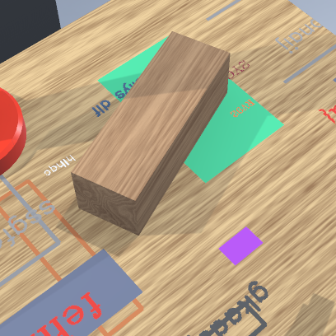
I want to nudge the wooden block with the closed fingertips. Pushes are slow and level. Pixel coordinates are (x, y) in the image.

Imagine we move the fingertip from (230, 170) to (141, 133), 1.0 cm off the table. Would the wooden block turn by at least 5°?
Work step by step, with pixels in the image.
In the image, it goes mostly left.
The center of mass is at (156, 128). Projected to the push's height, it's at (156, 139).
The push's line passes through the center of mass.
Pushing left, through the center of mass, slides it with almost no turn.
Answer: No
